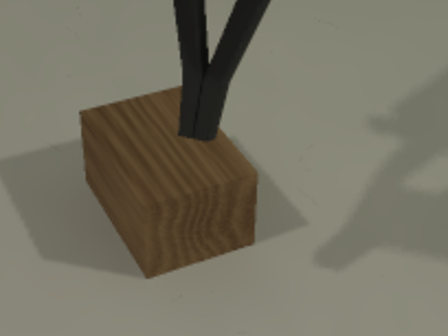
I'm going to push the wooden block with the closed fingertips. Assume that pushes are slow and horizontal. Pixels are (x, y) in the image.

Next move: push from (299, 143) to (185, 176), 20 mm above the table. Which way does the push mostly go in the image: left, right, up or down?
left

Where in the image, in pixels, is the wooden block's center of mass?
(166, 177)

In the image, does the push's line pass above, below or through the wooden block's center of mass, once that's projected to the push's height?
Through it

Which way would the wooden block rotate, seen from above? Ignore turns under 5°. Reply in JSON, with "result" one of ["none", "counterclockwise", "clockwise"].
{"result": "none"}
